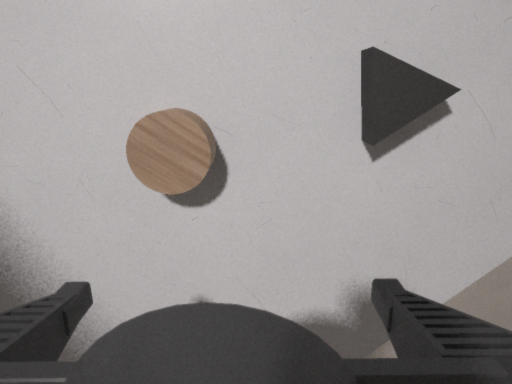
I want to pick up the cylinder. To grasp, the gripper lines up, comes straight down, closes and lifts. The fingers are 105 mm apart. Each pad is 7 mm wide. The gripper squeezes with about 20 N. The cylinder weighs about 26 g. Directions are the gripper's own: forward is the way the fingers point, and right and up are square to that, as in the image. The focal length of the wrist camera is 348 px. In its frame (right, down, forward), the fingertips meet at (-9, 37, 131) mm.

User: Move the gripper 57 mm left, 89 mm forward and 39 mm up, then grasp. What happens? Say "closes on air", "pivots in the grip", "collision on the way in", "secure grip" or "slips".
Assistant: secure grip

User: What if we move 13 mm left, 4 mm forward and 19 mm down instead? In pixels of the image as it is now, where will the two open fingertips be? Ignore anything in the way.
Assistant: (70, 328) and (331, 325)

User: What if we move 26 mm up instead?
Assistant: (81, 227) and (377, 224)

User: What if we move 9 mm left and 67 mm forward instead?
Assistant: (129, 225) and (317, 223)

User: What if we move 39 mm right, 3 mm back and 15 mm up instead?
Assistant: (192, 258) and (487, 255)

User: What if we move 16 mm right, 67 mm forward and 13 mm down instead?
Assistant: (176, 245) and (359, 243)

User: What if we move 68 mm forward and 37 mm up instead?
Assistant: (139, 159) and (336, 157)

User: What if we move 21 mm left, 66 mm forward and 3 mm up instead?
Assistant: (107, 221) and (296, 219)

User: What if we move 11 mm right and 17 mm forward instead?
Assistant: (135, 270) and (384, 267)
